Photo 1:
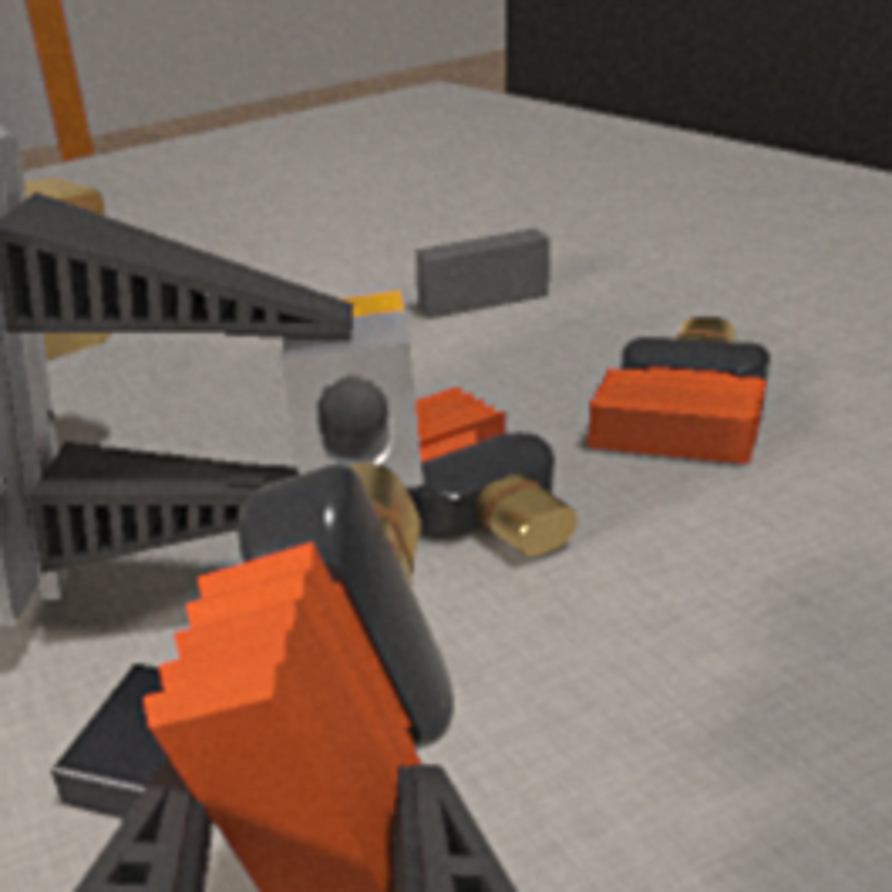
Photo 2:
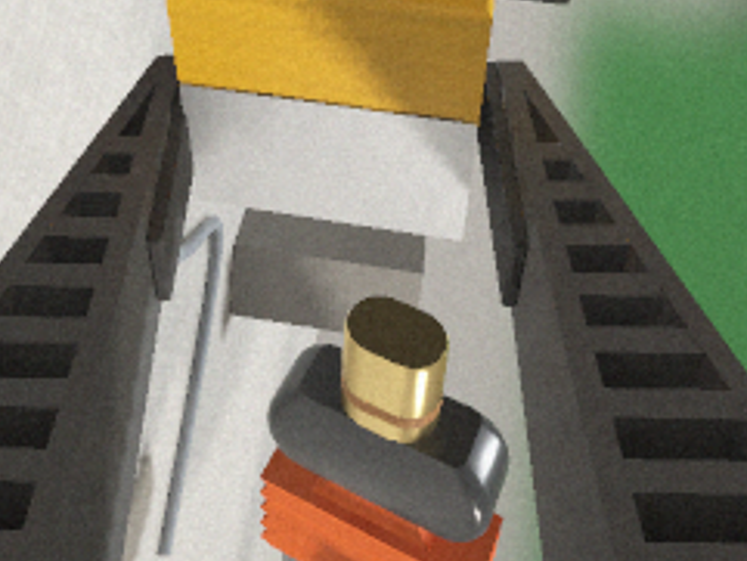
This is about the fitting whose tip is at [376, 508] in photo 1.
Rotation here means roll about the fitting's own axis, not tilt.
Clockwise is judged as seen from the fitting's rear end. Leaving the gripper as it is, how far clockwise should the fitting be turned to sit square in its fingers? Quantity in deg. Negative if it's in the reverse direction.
26
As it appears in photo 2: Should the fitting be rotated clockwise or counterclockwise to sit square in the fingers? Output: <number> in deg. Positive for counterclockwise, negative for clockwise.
26
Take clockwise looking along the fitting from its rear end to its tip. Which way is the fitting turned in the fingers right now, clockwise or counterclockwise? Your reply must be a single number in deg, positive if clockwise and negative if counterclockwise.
-26
